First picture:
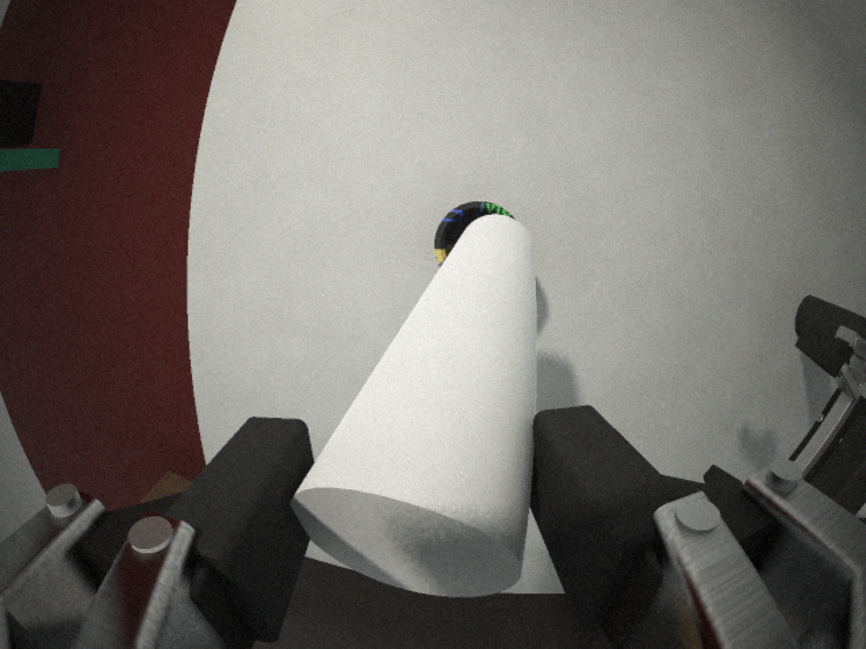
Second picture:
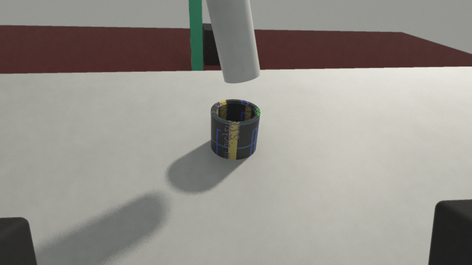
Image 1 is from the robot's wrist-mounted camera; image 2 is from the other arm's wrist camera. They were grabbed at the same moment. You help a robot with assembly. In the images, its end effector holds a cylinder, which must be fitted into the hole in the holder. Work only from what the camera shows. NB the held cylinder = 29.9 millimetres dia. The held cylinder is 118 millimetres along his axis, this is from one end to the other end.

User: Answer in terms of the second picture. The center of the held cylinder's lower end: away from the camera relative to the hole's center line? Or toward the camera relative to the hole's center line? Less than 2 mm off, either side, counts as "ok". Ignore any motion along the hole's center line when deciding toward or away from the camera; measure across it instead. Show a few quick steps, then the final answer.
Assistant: Tip at [242, 76], hole at [235, 110]
Gap along the axis ≈ 33.1 mm
Pushed straight in, it lands at [239, 112]
Its miss has a component of 1.8 px toward the camera
Scale that way ≈ 0.55 px/mm
Offset = 1.8 / 0.55 = 3.3 mm
So: toward

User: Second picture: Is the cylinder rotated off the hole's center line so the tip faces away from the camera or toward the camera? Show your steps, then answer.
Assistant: If it were straight, the cylinder would be seen about 69° from end-on
It's seen about 74° from end-on
Its tail end leans 74 - 69 = 5° away from the camera, so its tip points toward the camera
So: toward

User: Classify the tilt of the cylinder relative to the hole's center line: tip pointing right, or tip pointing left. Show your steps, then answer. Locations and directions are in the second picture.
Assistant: Tip at [242, 76]
50 mm back along its center line: [229, 9]
If it were straight, that would be at [247, 8]
The difference has a component of 17.8 px left
At about 1.42 px/mm, that's 17.8 / 1.42 = 12.5 mm
Its tail end leans asin(12.5 / 50) = 14° that way, so its tip points right
So: right
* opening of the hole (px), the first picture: [479, 246]
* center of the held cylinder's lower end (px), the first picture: [496, 251]
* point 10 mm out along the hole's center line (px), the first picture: [480, 248]
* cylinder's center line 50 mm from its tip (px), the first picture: [480, 308]
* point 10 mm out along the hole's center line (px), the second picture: [236, 100]
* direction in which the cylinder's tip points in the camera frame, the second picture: [0.19, 0.87, 0.46]
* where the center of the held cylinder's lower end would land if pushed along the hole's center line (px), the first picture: [488, 242]

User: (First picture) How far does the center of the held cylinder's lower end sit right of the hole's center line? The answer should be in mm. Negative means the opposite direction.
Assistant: 4.5

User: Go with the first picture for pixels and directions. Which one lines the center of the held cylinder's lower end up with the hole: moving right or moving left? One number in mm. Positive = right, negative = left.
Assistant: -4.5
